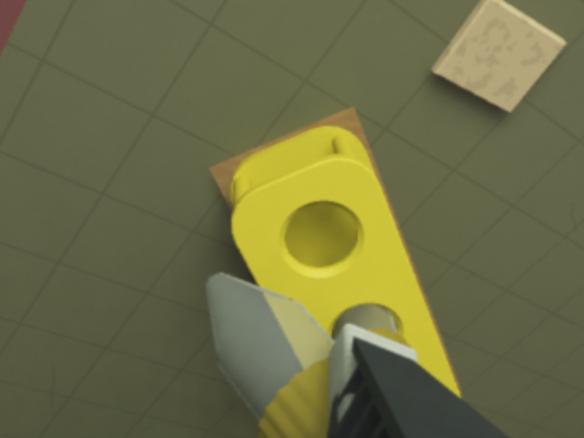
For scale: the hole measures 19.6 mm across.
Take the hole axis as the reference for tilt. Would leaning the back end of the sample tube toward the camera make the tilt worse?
No

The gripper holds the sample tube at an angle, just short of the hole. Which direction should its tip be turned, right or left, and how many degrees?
Right, 27 degrees

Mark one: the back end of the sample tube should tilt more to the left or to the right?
left

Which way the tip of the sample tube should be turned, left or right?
It should be turned to the right.

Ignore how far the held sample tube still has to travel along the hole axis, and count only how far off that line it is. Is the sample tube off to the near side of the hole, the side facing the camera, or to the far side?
near

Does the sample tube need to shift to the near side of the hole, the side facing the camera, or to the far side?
far

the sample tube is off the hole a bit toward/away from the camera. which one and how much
toward, 24 mm

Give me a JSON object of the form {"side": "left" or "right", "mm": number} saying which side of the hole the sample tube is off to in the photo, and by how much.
{"side": "left", "mm": 24}

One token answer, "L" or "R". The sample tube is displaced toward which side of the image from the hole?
L

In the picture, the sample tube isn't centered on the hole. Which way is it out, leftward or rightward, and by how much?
Leftward, 24 mm
